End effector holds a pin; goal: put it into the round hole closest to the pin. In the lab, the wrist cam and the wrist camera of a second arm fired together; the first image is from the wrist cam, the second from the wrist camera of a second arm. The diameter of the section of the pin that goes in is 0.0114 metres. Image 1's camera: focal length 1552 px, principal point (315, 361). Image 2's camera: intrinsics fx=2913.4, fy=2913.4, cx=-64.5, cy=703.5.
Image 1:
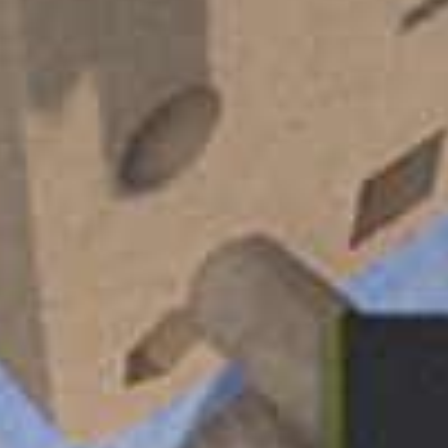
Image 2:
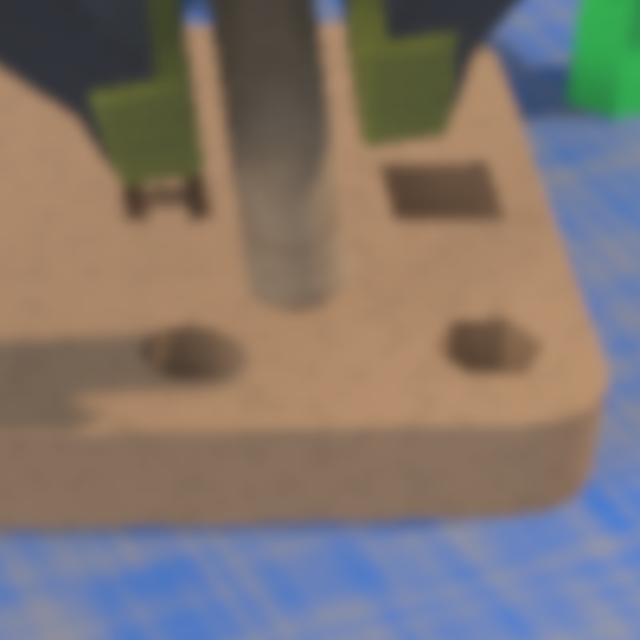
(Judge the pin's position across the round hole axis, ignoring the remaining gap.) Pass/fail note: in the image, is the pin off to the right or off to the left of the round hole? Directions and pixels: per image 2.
Off to the right

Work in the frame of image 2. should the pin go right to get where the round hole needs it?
no

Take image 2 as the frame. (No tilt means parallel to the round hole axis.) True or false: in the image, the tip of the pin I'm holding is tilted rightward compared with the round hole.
True

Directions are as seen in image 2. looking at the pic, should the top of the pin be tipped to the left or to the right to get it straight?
right
